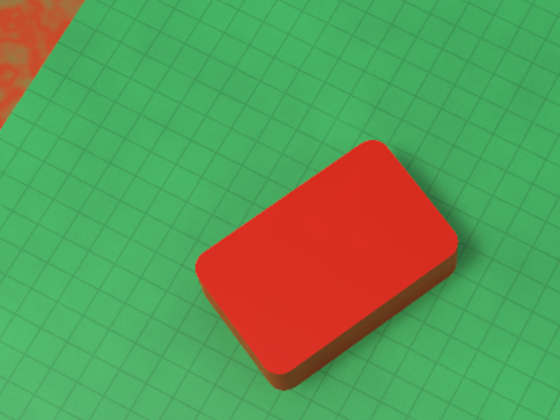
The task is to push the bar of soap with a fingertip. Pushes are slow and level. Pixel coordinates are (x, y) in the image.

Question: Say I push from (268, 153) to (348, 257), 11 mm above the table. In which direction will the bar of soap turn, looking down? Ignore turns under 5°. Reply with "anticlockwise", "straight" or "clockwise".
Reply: clockwise
